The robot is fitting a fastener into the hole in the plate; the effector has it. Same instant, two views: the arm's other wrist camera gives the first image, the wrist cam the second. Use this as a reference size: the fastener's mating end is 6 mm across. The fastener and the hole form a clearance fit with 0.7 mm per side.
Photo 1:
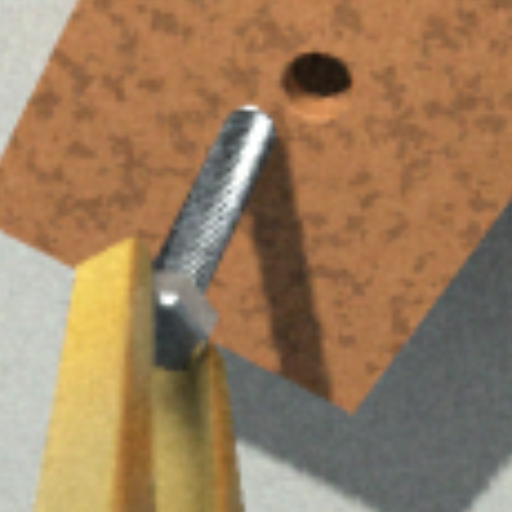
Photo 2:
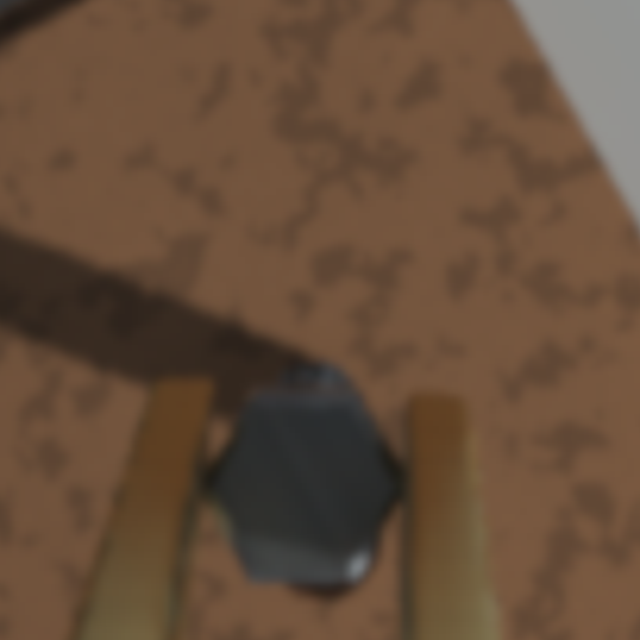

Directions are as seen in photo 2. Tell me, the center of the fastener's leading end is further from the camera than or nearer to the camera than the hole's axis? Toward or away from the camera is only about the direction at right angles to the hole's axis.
nearer
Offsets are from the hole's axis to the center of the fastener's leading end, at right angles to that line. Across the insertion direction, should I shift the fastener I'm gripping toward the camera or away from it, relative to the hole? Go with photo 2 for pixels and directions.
I should shift it away from the camera.
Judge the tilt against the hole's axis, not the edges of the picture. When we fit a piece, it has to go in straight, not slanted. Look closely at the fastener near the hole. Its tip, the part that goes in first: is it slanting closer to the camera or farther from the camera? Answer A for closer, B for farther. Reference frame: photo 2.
B
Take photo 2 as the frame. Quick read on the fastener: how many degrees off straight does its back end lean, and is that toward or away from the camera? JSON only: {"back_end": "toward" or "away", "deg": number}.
{"back_end": "toward", "deg": 8}
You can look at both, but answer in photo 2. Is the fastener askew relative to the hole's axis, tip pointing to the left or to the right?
right
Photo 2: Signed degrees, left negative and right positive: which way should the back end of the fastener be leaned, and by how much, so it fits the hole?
+2°
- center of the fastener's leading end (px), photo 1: [251, 128]
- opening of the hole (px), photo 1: [317, 87]
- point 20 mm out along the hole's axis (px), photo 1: [289, 176]
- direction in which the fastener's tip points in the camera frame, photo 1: [0.30, -0.63, 0.72]
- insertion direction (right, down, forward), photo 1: [0.21, -0.56, 0.80]
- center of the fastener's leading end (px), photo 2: [315, 410]
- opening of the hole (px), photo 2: [316, 536]
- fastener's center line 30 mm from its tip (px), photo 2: [306, 473]
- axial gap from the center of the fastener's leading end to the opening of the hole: 1.7 mm
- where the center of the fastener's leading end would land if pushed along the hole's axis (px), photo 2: [315, 403]
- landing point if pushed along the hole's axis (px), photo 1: [254, 121]
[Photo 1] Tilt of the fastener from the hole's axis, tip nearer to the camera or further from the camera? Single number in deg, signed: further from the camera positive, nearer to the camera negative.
-8
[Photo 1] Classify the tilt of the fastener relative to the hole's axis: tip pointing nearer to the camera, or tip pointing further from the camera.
nearer
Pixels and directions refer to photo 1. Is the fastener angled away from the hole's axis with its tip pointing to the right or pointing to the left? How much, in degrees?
right, 3°
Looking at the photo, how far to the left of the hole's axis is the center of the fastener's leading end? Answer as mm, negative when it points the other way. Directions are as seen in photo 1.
5.3
